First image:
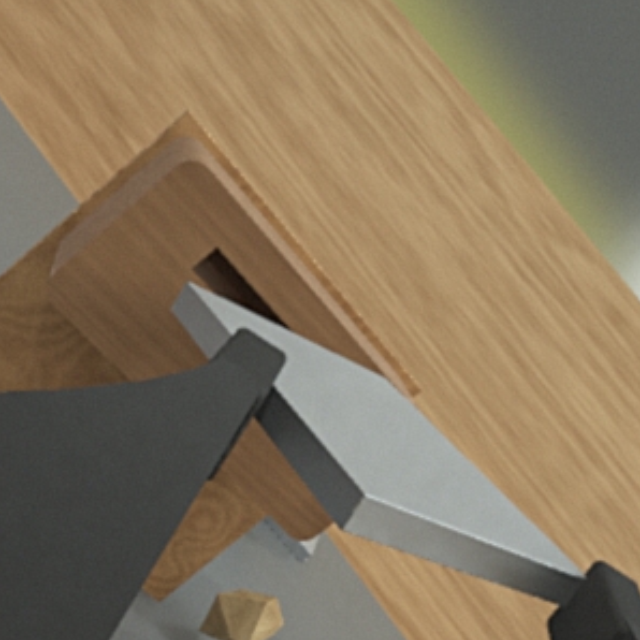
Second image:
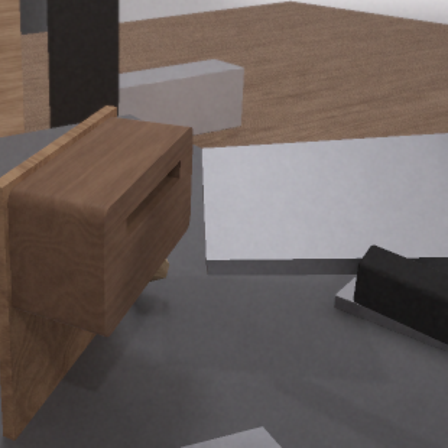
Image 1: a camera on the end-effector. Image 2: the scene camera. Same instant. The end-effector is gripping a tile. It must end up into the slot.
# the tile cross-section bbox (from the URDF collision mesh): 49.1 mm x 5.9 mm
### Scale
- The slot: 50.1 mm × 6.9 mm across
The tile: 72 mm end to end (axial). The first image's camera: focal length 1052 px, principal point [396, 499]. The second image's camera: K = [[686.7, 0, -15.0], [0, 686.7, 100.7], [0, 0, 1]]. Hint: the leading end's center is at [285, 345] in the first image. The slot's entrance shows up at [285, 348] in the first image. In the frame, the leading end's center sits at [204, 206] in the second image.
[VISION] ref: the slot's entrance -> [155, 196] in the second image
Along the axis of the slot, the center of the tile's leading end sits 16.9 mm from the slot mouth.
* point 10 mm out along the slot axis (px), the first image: [291, 364]
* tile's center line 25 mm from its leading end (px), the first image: [340, 405]
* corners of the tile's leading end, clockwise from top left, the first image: [186, 280], [385, 377], [369, 401], [170, 308]
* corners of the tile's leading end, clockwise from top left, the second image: [201, 148], [203, 162], [207, 275], [205, 260]
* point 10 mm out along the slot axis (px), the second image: [187, 202]
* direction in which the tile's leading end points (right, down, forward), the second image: [-0.94, 0.09, 0.33]
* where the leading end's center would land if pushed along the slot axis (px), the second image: [149, 196]
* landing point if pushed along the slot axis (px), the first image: [276, 319]
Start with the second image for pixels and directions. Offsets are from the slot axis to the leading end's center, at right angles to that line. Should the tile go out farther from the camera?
Yes
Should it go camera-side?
No.
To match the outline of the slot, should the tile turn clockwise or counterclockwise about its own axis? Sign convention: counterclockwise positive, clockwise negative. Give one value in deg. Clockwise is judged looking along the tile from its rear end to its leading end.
-18.2
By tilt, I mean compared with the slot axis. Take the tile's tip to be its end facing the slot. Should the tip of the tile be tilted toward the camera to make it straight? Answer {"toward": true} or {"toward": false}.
{"toward": false}
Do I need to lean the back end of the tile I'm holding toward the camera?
Yes.
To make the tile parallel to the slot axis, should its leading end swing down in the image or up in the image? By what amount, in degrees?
13.3° up
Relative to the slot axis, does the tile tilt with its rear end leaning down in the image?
no
